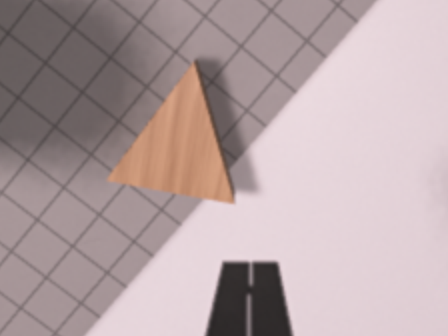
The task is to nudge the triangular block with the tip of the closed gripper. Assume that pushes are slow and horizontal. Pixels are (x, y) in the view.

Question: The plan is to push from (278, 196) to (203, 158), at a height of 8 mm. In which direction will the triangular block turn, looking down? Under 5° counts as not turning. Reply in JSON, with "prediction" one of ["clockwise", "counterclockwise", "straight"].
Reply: {"prediction": "clockwise"}
